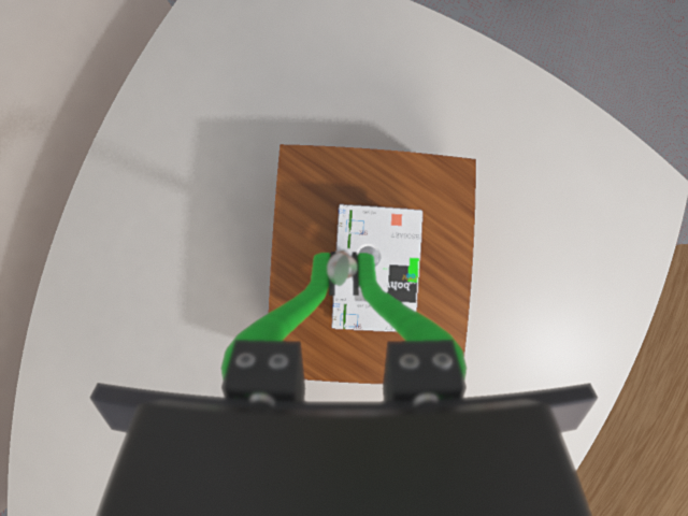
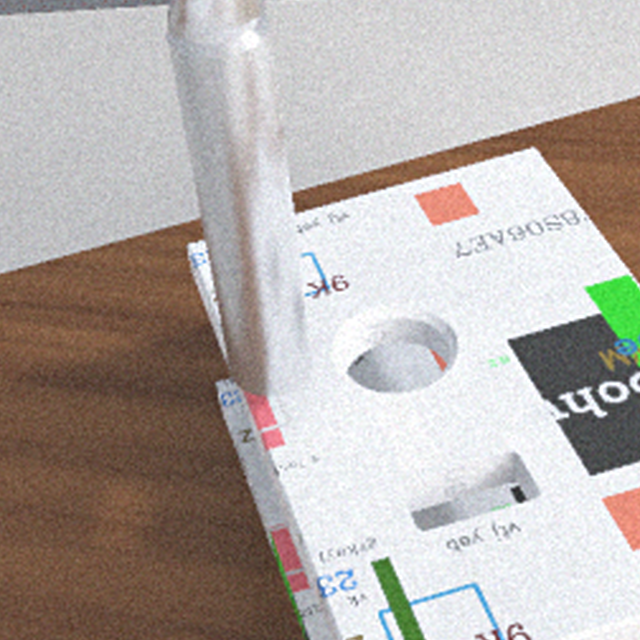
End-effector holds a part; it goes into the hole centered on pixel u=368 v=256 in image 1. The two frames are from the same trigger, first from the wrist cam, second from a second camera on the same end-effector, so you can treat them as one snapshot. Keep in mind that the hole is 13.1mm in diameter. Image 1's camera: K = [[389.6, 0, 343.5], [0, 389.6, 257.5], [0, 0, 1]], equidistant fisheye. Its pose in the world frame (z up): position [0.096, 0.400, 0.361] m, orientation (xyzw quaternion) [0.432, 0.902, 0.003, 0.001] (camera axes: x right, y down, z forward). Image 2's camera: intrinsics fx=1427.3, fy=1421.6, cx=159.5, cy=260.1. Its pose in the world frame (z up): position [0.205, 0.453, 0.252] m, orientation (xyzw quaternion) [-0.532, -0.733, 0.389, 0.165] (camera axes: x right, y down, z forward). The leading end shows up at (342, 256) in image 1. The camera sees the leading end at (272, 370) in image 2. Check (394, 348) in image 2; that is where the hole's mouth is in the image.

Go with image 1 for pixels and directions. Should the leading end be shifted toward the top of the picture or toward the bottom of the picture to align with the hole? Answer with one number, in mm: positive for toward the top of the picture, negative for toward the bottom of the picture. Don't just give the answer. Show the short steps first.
Leading end at (342, 256), hole at (368, 256)
Gap along the axis ≈ 3.0 mm
Pushed straight in, it lands at (342, 256)
Its miss has a component of 0.0 px toward the bottom of the picture
Scale that way ≈ 1.68 px/mm
Offset = 0.0 / 1.68 = 0.0 mm
Answer: 0.0
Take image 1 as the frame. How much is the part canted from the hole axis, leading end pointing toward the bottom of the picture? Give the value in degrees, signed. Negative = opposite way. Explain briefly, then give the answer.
Leading end at (342, 256)
50 mm back along its center line: (342, 260)
If it were straight, that would be at (342, 256)
The difference has a component of 4.0 px toward the bottom of the picture
At about 2.17 px/mm, that's 4.0 / 2.17 = 1.8 mm
Its tail end leans asin(1.8 / 50) = 2° that way, so its leading end points toward the top of the picture
Answer: -2
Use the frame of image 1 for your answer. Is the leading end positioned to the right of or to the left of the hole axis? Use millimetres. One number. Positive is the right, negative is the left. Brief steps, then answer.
Leading end at (342, 256), hole at (368, 256)
Gap along the axis ≈ 3.0 mm
Pushed straight in, it lands at (342, 256)
Its miss has a component of 25.8 px to the left
Scale that way ≈ 1.68 px/mm
Offset = 25.8 / 1.68 = 15.4 mm
Answer: -15.4
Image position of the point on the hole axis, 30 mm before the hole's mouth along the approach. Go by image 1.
(372, 256)
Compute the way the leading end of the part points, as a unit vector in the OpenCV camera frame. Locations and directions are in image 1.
[0.00, -0.04, 1.00]
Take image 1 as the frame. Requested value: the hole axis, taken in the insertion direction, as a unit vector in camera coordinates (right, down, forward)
[0.00, -0.01, 1.00]
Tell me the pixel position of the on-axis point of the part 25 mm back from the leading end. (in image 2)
(247, 213)
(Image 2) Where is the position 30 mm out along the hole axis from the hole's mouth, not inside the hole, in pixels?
(375, 151)
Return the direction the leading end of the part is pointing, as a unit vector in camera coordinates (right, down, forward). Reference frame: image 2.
[0.16, 0.72, 0.67]
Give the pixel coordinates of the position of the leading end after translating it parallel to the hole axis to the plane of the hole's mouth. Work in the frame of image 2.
(275, 388)
